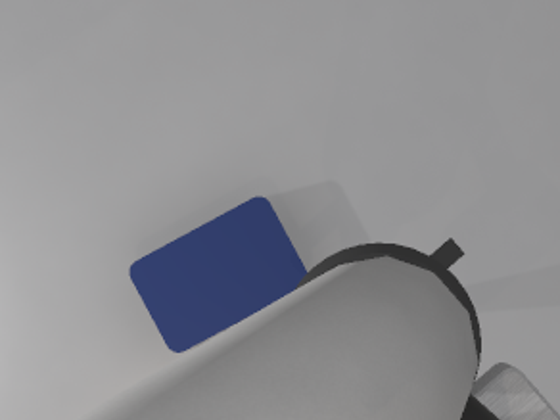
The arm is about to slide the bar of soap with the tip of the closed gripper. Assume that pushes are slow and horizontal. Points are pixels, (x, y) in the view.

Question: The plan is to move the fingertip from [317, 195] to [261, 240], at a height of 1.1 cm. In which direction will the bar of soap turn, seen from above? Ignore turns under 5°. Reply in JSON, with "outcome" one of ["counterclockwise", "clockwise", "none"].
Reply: {"outcome": "none"}

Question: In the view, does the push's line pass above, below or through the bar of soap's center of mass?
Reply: Through it

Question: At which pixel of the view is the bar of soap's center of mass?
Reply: [220, 273]

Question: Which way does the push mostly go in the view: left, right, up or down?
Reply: left
